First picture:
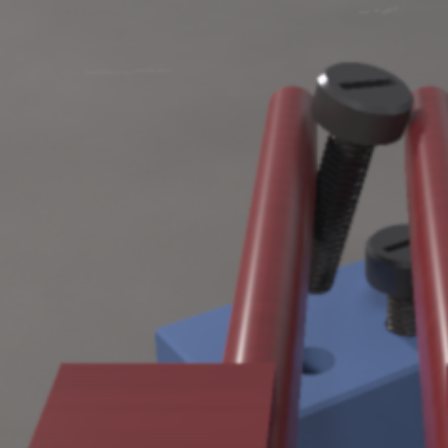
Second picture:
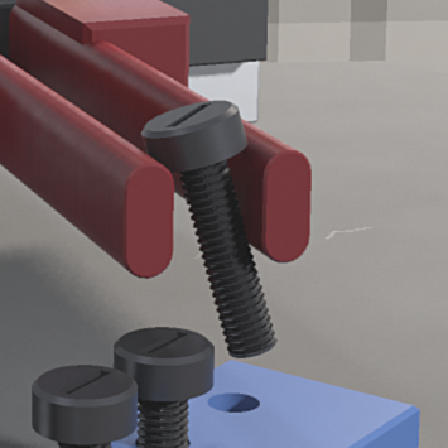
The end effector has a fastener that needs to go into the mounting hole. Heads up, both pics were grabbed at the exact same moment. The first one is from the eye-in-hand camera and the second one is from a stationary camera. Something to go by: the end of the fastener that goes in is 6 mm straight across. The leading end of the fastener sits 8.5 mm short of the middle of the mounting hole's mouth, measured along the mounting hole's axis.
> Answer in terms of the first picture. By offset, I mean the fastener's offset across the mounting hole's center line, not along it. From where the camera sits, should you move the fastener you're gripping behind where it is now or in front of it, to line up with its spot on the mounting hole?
In front

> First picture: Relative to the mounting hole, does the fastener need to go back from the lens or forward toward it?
Forward toward the lens, 4.9 mm.

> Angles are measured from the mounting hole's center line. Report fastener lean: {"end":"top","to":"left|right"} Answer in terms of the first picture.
{"end":"top","to":"right"}

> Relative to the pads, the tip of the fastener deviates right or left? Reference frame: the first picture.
Left

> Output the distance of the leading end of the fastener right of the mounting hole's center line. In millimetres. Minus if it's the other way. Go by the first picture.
0.1

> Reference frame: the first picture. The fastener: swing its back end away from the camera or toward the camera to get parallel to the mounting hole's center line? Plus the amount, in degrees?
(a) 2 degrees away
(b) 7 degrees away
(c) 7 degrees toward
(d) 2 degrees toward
b

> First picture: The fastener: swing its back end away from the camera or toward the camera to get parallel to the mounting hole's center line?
Away
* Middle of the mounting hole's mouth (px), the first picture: (310, 360)
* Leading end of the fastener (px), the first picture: (310, 281)
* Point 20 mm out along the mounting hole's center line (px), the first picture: (308, 217)
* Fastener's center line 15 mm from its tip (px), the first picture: (338, 183)
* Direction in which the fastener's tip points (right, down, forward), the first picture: [-0.25, 0.86, 0.45]
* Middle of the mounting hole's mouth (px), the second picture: (233, 402)
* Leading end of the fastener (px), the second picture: (252, 348)
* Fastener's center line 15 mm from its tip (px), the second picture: (219, 228)
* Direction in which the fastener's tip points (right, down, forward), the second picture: [0.27, 0.94, 0.20]
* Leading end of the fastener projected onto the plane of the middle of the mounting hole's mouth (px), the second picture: (251, 417)
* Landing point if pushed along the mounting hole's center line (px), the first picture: (311, 339)

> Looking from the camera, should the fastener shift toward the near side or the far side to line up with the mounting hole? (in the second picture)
Far side
